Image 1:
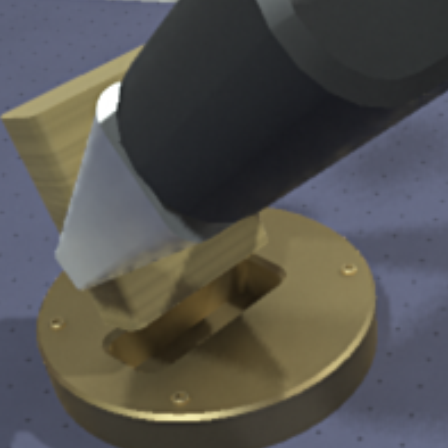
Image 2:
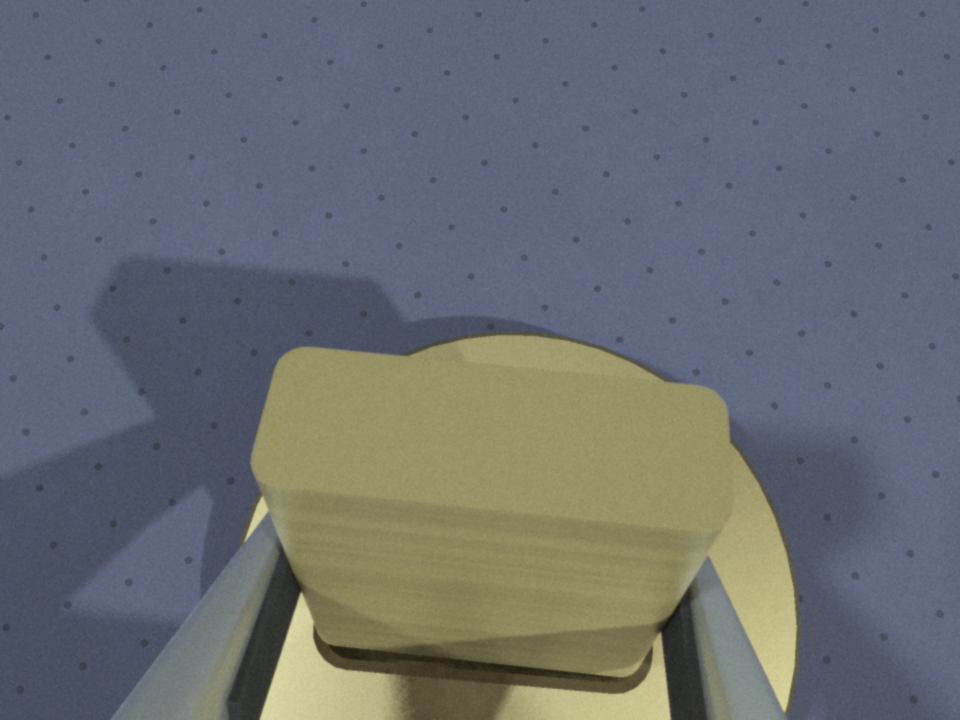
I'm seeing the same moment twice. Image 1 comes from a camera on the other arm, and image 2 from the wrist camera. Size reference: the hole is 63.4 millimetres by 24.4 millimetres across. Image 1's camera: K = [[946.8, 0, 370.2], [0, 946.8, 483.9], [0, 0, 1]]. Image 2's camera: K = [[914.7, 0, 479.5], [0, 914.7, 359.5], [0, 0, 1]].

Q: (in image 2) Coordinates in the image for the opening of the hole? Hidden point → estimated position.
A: [484, 607]
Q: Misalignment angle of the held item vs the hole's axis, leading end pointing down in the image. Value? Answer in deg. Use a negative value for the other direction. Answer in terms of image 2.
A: 17.8
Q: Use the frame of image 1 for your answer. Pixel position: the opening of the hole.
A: [196, 307]
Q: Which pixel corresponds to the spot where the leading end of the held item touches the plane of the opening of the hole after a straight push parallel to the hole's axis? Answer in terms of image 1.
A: [195, 308]
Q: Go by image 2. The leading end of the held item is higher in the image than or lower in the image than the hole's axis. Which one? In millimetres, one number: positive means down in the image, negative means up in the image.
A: 0
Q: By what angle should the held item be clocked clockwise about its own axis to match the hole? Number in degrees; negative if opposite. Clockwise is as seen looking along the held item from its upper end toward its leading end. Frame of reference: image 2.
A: -1.2
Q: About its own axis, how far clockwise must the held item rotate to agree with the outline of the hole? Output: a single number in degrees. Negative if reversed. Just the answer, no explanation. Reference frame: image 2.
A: -1.2
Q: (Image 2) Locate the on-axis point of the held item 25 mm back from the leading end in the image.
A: [485, 554]
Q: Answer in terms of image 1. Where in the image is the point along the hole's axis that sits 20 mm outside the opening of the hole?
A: [185, 258]
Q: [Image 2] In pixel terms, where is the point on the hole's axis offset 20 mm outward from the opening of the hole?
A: [485, 605]
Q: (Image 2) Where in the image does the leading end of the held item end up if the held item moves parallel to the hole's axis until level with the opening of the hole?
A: [481, 605]
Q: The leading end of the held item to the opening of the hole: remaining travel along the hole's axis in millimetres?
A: 12 mm
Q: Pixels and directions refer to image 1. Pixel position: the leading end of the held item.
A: [188, 280]
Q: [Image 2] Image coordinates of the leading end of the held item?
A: [481, 605]
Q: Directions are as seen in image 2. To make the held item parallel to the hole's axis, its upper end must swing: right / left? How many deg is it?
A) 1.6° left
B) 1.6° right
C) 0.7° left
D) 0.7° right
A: A
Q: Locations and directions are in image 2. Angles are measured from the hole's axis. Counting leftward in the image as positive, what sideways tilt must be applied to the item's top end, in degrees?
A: 1.6°
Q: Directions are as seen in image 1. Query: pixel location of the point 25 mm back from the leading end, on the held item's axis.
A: [157, 208]
